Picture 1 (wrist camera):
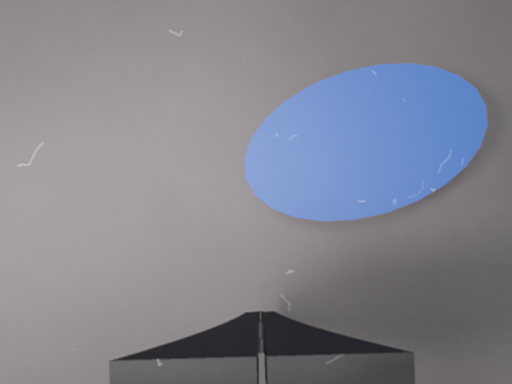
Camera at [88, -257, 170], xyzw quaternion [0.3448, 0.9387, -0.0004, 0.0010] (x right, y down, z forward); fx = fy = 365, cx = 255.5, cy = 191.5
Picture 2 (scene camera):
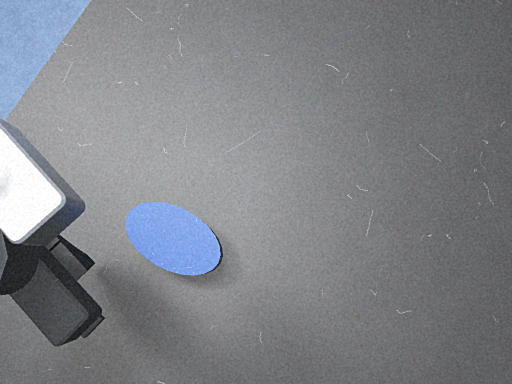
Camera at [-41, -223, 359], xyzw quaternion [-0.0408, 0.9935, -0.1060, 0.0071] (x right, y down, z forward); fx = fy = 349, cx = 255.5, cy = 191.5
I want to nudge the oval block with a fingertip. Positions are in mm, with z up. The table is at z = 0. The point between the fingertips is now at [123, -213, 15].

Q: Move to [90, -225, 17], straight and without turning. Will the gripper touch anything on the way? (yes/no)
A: no
